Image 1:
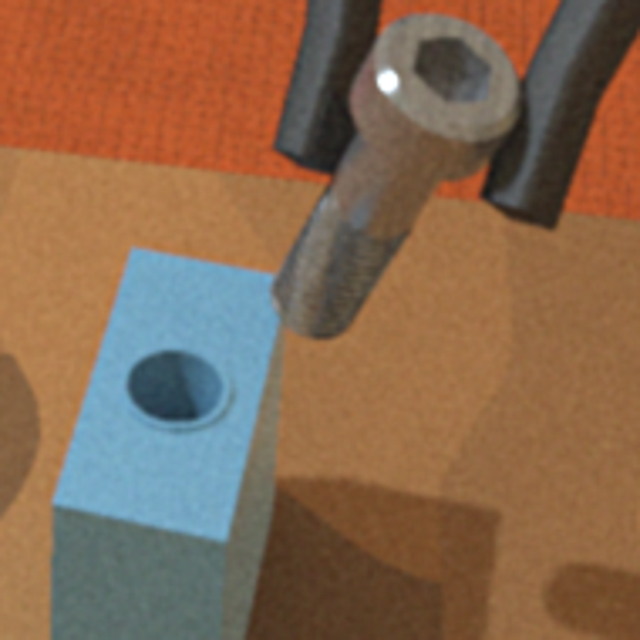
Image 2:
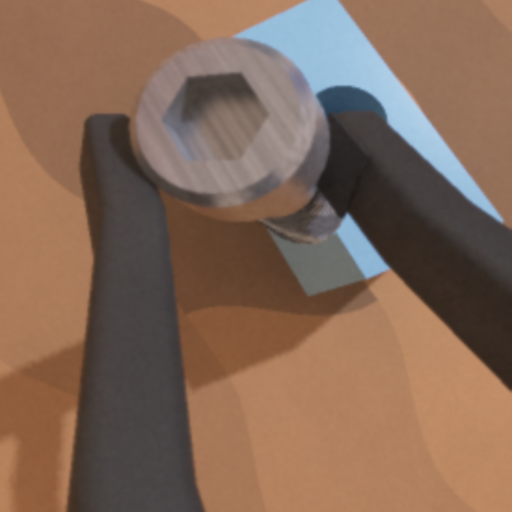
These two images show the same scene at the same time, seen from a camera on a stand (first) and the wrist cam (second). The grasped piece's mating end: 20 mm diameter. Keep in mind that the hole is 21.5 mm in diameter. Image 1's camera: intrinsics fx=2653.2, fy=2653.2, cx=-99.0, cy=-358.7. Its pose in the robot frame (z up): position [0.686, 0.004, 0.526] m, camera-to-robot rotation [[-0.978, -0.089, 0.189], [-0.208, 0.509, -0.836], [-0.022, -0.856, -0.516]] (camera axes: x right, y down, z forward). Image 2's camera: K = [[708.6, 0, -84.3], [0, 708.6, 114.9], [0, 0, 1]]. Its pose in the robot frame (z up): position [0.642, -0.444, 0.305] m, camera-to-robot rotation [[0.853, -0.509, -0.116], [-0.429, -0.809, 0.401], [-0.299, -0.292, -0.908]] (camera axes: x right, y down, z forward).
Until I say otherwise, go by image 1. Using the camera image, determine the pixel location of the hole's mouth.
(175, 386)
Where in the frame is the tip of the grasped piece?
(311, 303)
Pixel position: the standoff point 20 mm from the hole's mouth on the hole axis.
(177, 320)
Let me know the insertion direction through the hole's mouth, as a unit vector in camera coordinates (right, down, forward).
[0.02, 0.86, 0.52]
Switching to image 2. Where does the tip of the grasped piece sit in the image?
(303, 208)
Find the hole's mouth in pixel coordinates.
(345, 120)
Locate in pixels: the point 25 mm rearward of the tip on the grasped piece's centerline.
(285, 189)
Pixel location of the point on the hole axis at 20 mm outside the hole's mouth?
(364, 98)
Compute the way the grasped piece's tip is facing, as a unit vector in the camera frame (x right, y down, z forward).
[0.59, 0.28, 0.76]
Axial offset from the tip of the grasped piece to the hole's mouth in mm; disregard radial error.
14.1 mm
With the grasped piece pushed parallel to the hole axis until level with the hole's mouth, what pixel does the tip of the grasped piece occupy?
(294, 216)
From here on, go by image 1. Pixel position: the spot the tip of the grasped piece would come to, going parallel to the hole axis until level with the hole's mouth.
(307, 348)
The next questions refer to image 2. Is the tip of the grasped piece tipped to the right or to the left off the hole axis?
right
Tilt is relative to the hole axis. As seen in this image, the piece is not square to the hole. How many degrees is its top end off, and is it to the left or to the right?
18.9 degrees, to the left
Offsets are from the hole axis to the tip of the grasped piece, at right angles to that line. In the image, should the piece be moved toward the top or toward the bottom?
Top
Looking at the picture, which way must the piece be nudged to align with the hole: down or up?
Up
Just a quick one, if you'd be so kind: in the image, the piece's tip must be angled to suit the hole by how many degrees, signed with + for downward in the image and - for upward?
-1.9°
